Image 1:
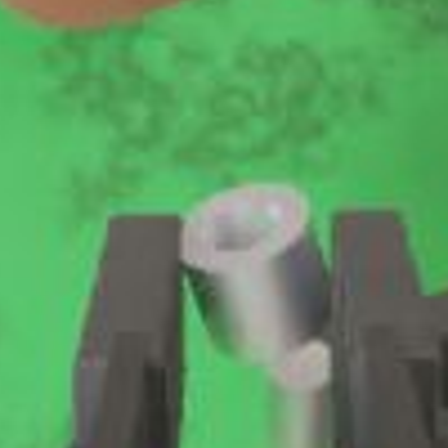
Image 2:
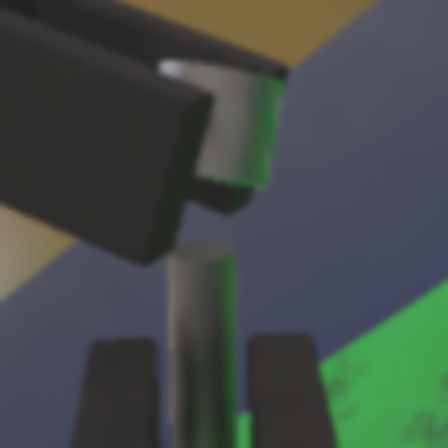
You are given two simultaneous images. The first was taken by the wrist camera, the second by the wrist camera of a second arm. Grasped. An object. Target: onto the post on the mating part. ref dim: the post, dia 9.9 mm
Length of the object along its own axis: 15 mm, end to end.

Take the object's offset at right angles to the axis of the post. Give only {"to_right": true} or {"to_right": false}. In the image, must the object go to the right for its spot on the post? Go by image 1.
{"to_right": true}

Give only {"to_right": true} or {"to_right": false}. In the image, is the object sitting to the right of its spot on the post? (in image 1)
{"to_right": false}

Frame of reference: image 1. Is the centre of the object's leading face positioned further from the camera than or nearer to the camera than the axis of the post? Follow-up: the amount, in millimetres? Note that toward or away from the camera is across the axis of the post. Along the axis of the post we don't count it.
Nearer, 0.9 mm

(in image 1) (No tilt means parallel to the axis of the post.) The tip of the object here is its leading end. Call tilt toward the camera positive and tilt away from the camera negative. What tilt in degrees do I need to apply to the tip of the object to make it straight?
-5°

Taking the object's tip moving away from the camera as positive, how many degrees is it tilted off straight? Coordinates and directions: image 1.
-5°

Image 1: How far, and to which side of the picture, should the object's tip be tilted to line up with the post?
15° to the left

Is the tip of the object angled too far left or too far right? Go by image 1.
Too far right

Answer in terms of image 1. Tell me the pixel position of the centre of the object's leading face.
(272, 315)

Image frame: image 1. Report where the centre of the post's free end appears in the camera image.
(300, 363)

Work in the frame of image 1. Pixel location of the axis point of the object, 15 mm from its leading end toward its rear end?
(242, 228)

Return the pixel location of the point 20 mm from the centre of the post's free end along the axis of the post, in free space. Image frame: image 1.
(302, 256)

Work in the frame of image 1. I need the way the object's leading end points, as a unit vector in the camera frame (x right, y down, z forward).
[0.23, 0.84, 0.48]

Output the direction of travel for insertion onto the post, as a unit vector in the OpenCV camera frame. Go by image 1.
[-0.02, 0.83, 0.56]

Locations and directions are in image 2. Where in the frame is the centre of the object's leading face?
(205, 177)

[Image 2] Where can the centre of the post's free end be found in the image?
(200, 251)

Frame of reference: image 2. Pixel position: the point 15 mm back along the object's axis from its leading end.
(222, 75)

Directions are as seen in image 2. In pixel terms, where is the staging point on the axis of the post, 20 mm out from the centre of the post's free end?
(198, 114)

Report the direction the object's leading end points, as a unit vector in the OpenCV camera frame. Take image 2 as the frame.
[-0.17, 0.99, 0.03]

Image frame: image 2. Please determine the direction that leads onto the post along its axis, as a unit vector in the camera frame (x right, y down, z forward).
[0.00, 0.97, 0.24]

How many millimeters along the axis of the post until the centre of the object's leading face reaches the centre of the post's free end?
10.1 mm

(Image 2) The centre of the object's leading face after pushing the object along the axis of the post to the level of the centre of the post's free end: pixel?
(207, 243)

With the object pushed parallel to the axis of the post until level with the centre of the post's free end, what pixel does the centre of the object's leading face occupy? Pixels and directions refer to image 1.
(272, 368)
